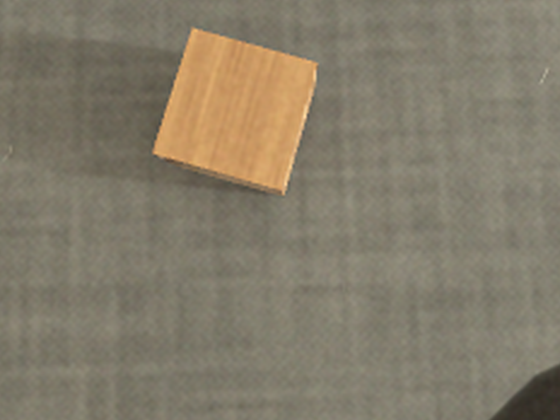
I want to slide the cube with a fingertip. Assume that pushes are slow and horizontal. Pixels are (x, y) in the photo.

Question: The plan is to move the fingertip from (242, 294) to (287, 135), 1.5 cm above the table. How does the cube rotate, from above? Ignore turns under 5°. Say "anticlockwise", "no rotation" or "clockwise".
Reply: anticlockwise
